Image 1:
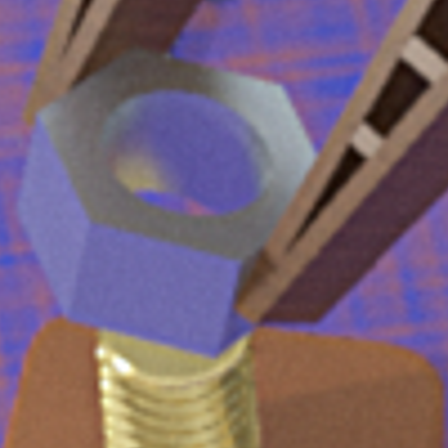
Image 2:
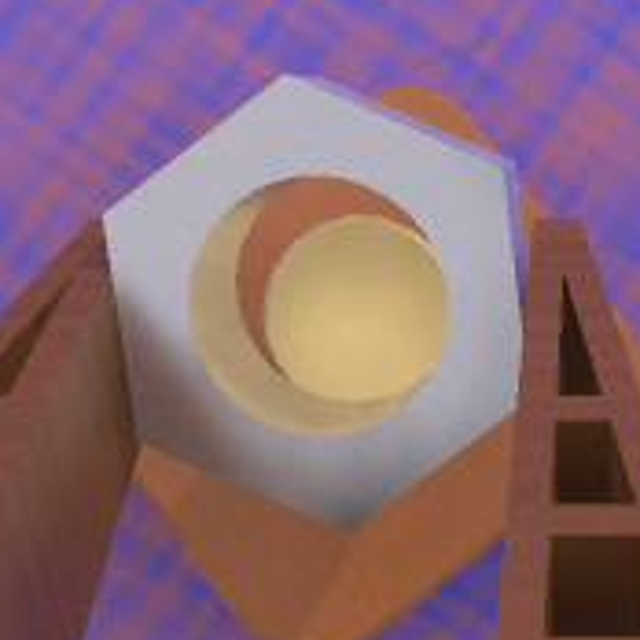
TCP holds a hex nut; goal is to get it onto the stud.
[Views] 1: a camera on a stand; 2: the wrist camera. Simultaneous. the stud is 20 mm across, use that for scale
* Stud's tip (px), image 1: (174, 322)
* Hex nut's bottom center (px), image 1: (162, 251)
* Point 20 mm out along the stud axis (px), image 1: (166, 218)
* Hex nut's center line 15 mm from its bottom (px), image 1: (184, 164)
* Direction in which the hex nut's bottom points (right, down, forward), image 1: [-0.27, 0.58, 0.77]
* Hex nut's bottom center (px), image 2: (351, 285)
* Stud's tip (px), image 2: (361, 312)
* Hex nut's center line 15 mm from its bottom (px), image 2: (322, 304)
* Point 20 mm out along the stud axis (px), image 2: (345, 289)
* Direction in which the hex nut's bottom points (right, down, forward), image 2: [0.00, -0.14, 0.99]
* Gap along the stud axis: 14 mm
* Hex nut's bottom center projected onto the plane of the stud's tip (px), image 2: (362, 303)
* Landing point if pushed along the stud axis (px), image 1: (168, 326)
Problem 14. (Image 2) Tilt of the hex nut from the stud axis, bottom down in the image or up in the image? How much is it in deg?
Up, 13°
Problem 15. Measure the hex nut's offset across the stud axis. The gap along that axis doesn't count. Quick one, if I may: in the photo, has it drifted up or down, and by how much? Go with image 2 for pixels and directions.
Up, 1 mm
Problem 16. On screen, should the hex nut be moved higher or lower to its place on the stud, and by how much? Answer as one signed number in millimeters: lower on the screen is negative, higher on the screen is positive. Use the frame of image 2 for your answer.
-1 mm
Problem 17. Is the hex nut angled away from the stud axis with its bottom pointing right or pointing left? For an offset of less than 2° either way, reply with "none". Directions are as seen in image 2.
Right
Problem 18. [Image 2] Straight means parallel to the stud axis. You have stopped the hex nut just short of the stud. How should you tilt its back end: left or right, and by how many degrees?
Right, 5°
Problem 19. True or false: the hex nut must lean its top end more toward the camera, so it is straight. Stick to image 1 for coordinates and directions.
True
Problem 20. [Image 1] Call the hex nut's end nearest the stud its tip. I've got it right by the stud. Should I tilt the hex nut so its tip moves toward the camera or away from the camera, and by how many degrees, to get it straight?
Tip away from the camera, 4°
